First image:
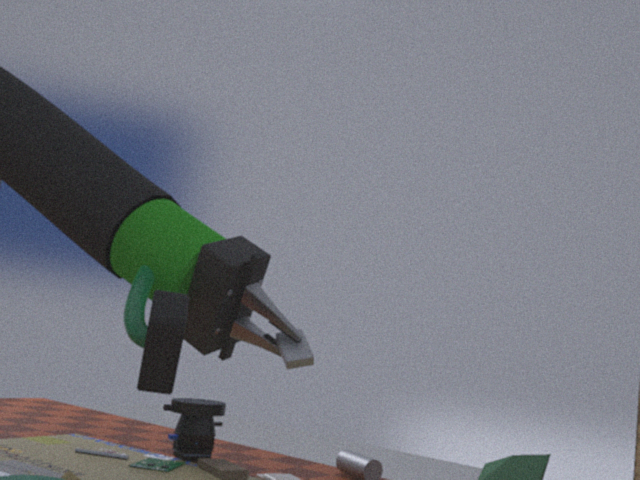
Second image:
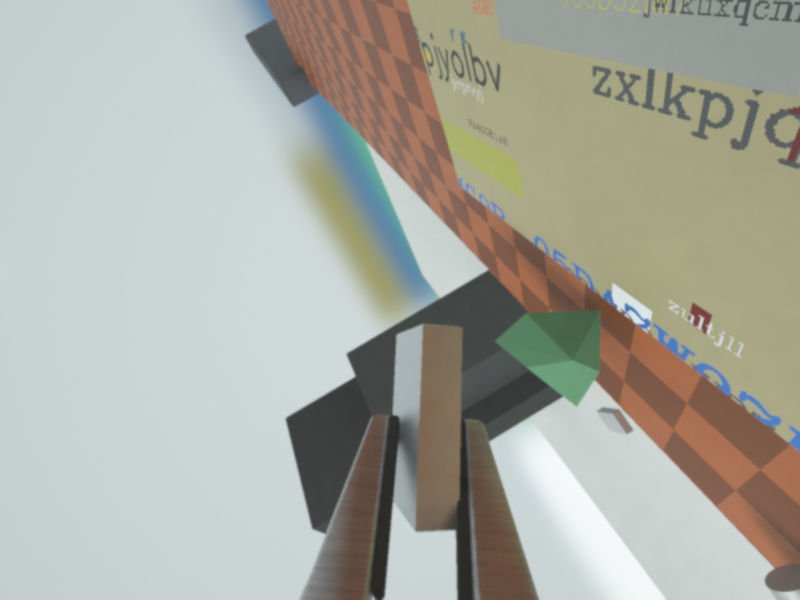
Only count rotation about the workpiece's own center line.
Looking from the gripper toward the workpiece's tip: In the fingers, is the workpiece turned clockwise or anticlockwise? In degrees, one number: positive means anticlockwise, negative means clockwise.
-18
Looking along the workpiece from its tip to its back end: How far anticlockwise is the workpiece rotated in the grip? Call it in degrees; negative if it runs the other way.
18
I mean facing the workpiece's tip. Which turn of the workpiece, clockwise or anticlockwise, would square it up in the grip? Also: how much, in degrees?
Clockwise, 18°
